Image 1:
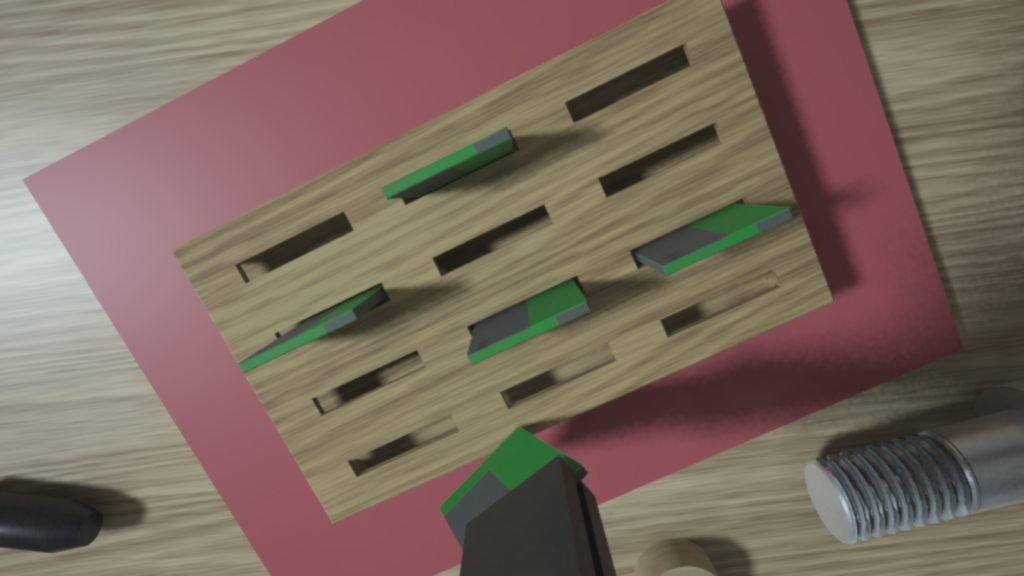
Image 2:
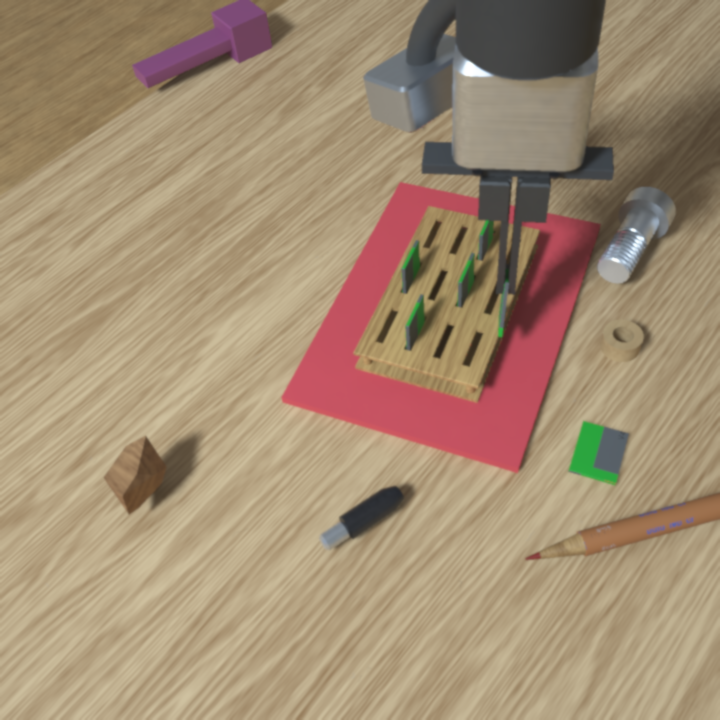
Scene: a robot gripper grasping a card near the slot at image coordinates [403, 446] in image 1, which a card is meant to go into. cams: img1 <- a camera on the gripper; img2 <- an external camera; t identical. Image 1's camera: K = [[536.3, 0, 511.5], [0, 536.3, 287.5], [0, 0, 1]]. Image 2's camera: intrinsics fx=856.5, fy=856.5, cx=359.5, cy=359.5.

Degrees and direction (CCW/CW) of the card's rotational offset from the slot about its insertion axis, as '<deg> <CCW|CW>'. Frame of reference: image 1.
14 CCW
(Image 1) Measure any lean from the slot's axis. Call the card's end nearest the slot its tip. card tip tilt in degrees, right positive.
-15
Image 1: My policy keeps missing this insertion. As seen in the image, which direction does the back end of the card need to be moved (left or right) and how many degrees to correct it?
Left, 15 degrees
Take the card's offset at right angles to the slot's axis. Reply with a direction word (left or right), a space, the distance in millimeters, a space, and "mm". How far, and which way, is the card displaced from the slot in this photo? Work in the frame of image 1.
right 18.3 mm
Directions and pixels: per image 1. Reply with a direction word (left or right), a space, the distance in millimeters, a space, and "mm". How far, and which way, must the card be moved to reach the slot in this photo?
left 18.3 mm
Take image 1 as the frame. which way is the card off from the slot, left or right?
right
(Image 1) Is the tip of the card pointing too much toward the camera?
No
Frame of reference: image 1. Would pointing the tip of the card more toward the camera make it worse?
No
